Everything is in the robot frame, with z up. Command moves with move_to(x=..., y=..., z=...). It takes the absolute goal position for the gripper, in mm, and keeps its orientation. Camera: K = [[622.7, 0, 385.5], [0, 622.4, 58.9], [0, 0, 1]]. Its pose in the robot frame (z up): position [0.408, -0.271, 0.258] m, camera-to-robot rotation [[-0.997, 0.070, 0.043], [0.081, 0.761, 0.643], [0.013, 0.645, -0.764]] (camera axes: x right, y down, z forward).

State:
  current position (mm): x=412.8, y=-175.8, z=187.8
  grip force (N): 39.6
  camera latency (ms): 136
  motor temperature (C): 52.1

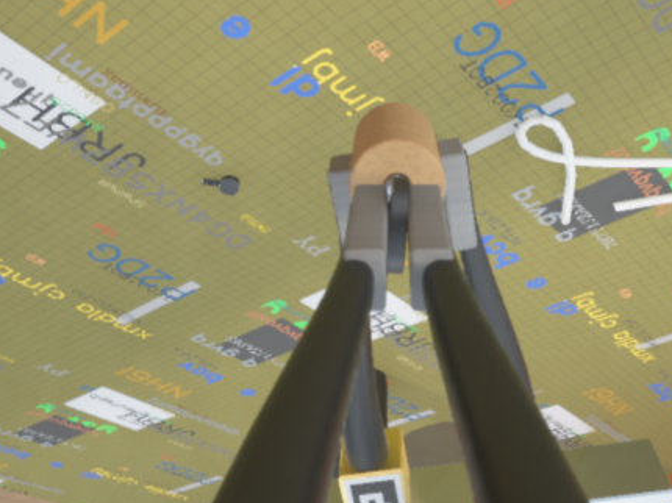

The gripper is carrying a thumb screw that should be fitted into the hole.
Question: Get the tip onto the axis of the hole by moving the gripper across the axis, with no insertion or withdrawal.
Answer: move_to(x=412.8, y=-175.6, z=187.9)
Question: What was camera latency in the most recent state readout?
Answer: 136 ms
